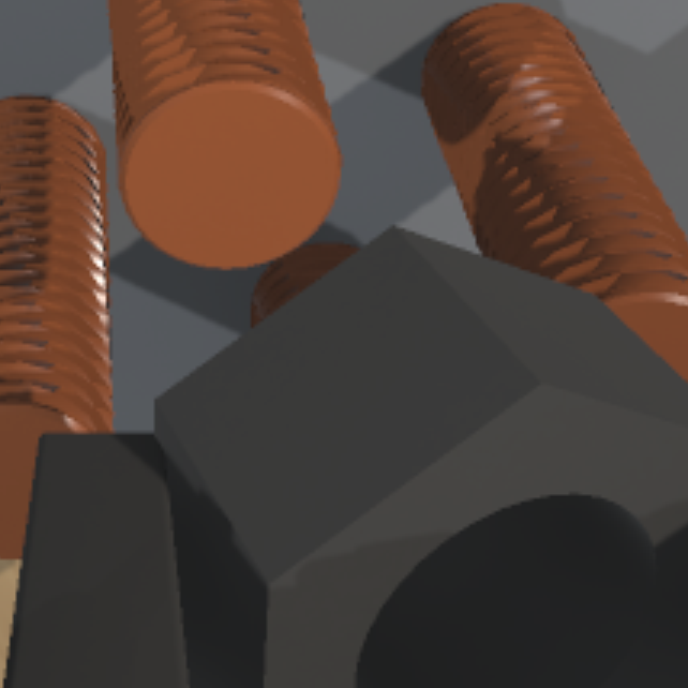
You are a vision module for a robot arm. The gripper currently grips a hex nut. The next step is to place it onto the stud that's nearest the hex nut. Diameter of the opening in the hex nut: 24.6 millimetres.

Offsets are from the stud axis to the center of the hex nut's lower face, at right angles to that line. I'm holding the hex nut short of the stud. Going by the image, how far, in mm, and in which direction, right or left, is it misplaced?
8.1 mm, right

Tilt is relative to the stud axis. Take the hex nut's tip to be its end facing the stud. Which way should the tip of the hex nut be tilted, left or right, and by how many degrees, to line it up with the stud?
Right, 19.0 degrees
